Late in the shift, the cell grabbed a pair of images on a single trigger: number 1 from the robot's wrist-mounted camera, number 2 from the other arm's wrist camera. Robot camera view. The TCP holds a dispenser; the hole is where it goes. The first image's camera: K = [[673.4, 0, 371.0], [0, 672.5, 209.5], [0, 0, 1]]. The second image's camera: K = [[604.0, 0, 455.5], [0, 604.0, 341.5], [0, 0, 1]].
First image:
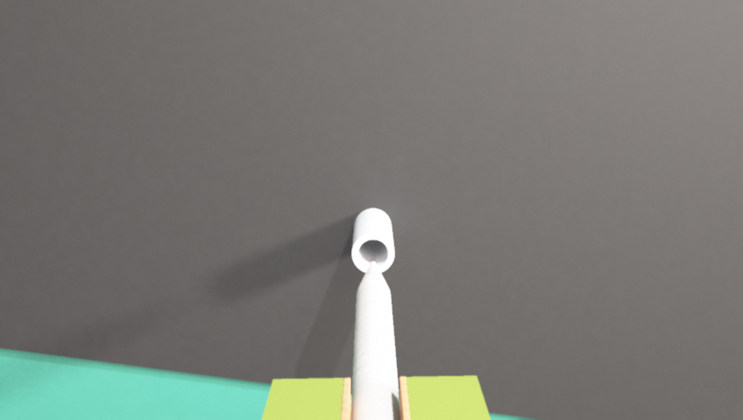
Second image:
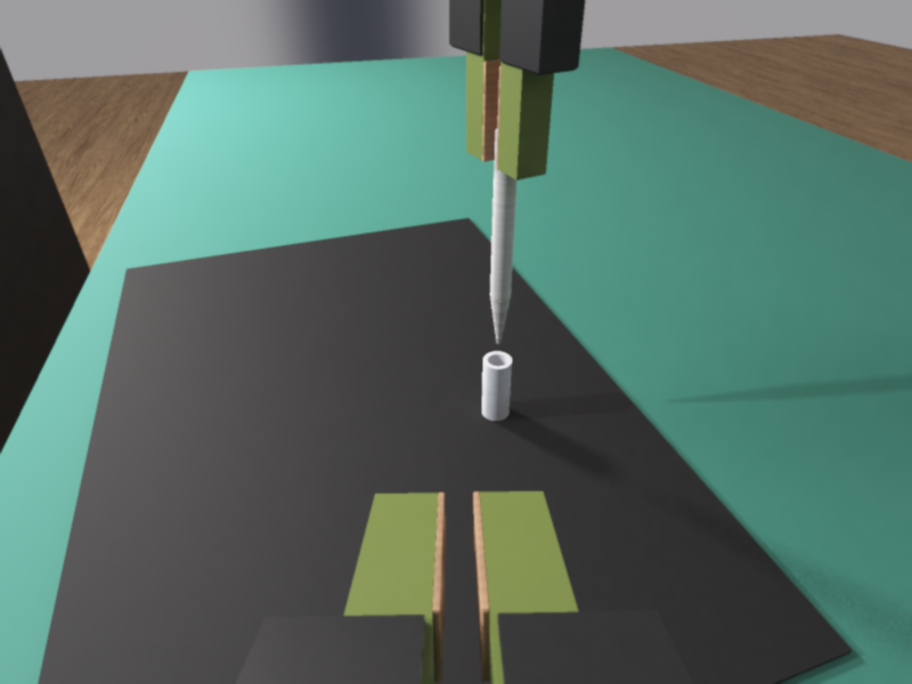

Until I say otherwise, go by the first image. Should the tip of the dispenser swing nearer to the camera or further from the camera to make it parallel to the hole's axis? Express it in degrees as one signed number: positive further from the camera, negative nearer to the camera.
0
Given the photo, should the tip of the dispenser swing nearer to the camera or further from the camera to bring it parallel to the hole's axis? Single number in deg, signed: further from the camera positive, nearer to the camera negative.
0
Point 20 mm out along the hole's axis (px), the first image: (373, 274)
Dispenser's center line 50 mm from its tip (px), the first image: (374, 330)
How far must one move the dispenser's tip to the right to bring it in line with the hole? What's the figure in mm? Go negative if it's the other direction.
0.2
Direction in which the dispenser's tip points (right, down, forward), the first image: [0.00, -0.24, 0.97]
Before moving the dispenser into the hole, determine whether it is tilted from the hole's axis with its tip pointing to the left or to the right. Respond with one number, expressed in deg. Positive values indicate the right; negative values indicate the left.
0
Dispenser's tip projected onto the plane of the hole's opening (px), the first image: (372, 253)
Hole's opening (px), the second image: (497, 360)
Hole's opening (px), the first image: (373, 253)
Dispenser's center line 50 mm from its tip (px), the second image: (502, 247)
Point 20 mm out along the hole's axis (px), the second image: (499, 325)
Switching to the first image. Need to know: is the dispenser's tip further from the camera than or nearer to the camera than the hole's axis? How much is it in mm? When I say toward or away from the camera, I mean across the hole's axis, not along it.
Further, 0.1 mm
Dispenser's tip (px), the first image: (372, 264)
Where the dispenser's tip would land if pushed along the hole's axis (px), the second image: (497, 360)
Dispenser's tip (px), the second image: (498, 342)
